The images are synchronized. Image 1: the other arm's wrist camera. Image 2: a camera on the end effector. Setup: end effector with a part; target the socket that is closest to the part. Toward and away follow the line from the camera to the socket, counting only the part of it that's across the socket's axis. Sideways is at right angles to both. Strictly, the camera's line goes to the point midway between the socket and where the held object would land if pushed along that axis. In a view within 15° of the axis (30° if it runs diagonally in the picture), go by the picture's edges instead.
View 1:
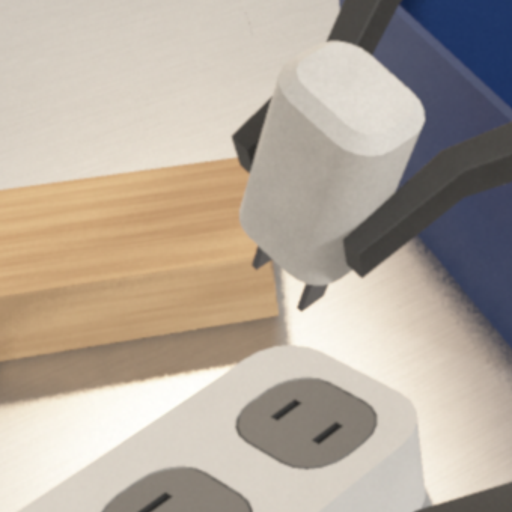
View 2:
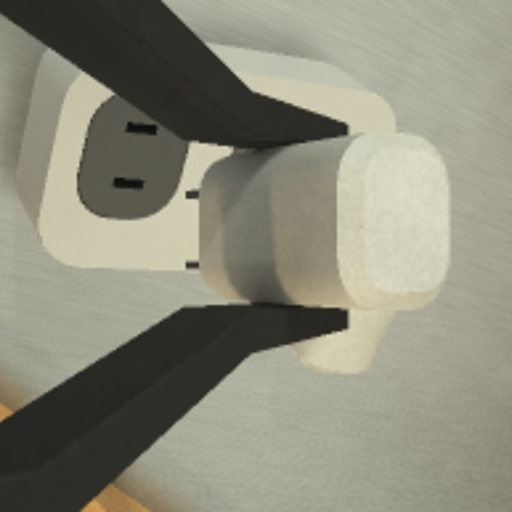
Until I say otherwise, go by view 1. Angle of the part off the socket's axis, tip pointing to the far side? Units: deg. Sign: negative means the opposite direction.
23

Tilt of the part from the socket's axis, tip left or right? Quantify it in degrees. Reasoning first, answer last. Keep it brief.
Tip at (287, 281)
50 mm back along its center line: (343, 124)
If it were straight, that would be at (250, 57)
The difference has a component of 78.3 px right
At about 5.78 px/mm, that's 78.3 / 5.78 = 13.5 mm
Its rear end leans asin(13.5 / 50) = 16° that way, so its tip points left
=> 16° left

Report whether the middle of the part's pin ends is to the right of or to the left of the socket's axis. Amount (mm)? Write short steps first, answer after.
Tip at (287, 281), socket at (306, 421)
Gap along the axis ≈ 37.1 mm
Pushed straight in, it lands at (310, 422)
Its miss has a component of 4.0 px right
Scale that way ≈ 4.83 px/mm
Offset = 4.0 / 4.83 = 0.8 mm
=> 0.8 mm right
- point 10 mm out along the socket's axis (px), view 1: (300, 385)
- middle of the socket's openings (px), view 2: (135, 156)
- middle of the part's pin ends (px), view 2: (200, 230)
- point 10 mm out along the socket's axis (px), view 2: (150, 175)
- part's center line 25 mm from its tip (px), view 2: (271, 227)
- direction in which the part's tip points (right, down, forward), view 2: [-0.58, 0.00, 0.82]
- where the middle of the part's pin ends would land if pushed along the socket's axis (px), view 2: (134, 152)

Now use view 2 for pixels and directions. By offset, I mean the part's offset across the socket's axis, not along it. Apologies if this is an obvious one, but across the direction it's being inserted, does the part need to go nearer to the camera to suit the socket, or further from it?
further

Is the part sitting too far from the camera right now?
No

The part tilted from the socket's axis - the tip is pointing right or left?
left

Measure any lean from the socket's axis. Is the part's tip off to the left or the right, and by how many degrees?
The left, 21°
